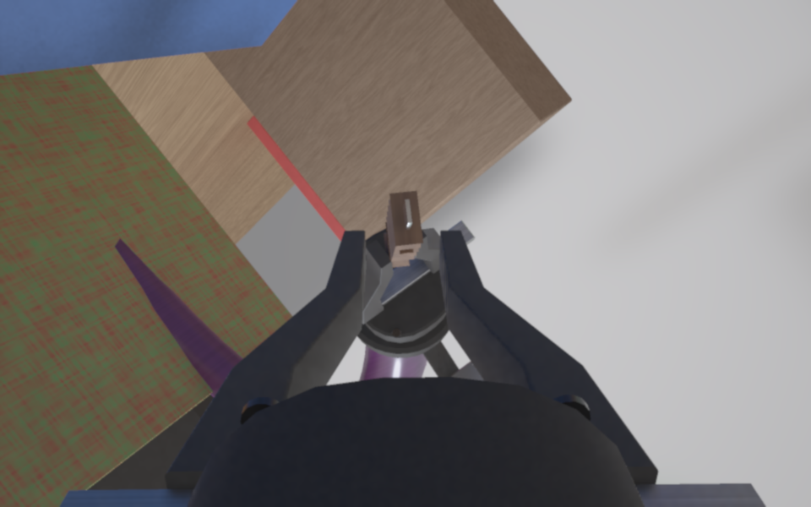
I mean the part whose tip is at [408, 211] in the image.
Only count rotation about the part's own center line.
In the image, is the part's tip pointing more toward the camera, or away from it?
toward
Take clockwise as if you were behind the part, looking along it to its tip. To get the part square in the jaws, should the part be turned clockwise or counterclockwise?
clockwise
